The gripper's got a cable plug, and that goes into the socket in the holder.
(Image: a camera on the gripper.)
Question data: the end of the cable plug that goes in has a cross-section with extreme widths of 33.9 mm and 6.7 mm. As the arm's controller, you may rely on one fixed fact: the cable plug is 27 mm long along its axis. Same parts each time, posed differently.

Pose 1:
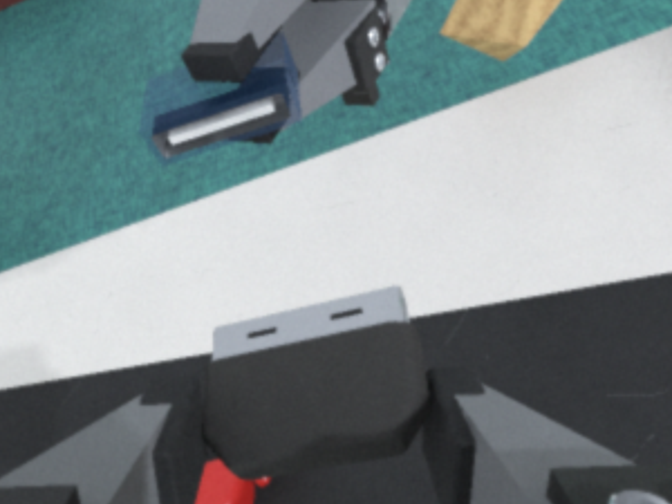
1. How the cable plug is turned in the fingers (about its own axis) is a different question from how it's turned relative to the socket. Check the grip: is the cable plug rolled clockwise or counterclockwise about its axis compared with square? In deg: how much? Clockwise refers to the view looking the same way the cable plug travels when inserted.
counterclockwise, 17 degrees
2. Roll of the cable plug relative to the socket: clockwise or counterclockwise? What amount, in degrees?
0 degrees
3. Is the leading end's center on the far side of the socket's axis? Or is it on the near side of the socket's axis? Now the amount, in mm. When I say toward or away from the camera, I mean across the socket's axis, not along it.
near side, 7.5 mm
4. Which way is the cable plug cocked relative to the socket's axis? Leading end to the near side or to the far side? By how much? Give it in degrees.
near side, 2 degrees
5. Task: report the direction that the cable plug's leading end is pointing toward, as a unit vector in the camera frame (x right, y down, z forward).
[-0.06, -0.84, 0.54]

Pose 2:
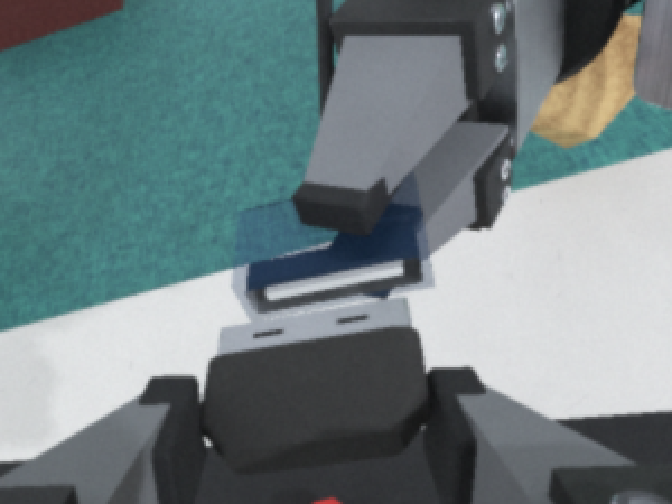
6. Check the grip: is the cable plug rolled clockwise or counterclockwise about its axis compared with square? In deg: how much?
counterclockwise, 14 degrees
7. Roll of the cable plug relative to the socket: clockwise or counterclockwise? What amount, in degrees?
clockwise, 1 degree
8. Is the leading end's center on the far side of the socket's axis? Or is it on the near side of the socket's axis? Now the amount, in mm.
near side, 2.3 mm
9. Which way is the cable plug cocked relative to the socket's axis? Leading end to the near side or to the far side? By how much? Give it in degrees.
far side, 3 degrees
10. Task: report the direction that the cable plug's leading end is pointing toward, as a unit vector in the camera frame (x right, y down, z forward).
[0.00, -0.75, 0.66]

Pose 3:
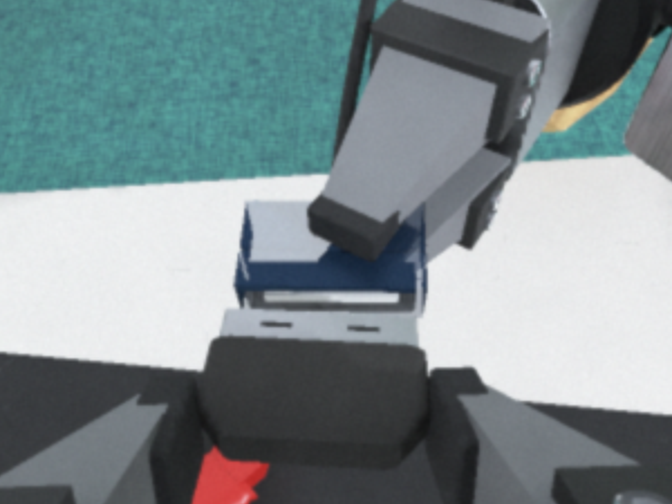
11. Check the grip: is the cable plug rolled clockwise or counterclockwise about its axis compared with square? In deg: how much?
clockwise, 1 degree
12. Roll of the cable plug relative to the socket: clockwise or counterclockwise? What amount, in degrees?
clockwise, 3 degrees
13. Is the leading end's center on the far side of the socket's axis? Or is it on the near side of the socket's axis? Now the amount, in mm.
near side, 9.8 mm
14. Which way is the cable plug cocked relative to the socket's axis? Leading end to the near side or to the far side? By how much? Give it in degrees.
far side, 12 degrees
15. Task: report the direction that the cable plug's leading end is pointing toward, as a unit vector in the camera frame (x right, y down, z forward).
[0.05, -0.74, 0.67]
